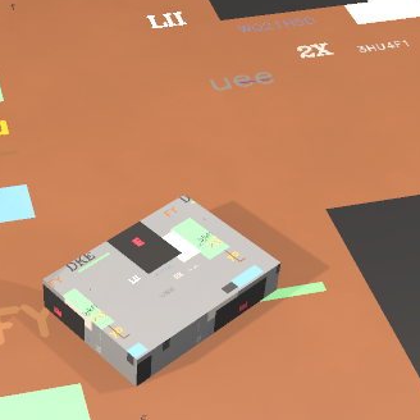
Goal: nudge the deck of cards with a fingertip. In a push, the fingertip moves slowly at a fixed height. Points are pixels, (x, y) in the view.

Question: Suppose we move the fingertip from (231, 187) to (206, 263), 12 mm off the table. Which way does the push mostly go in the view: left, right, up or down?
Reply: down

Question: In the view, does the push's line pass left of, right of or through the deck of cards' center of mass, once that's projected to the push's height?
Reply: Right of it

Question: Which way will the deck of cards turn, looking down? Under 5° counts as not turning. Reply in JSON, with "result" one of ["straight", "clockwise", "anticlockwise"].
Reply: {"result": "clockwise"}
